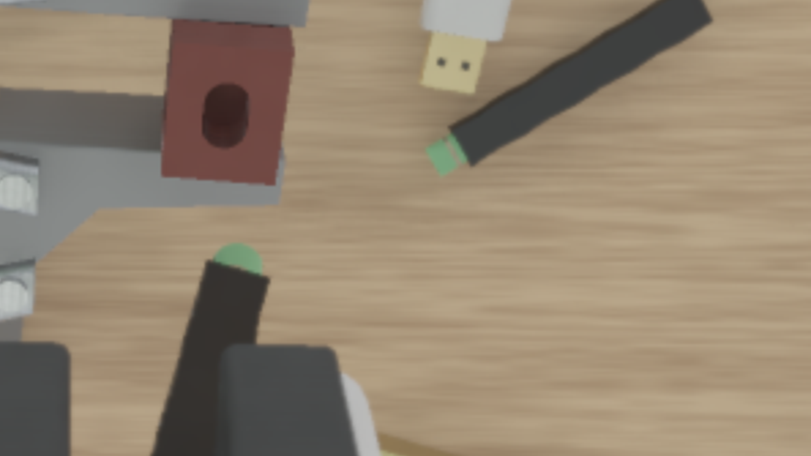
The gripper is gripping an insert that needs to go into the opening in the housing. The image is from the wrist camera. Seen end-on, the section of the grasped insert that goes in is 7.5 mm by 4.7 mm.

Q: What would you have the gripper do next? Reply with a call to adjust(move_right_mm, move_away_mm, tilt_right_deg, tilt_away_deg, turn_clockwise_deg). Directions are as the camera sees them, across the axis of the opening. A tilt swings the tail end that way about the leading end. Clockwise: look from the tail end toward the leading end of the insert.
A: adjust(-0.1, 2.5, 8, 0, -9)
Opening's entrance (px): (225, 116)
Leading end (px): (234, 276)
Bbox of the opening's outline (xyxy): [201, 82, 250, 148]
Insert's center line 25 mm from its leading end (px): (195, 430)
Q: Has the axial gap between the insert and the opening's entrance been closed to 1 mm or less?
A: No
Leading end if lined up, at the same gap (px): (234, 299)
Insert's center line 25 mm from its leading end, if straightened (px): (241, 428)
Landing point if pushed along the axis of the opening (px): (225, 96)
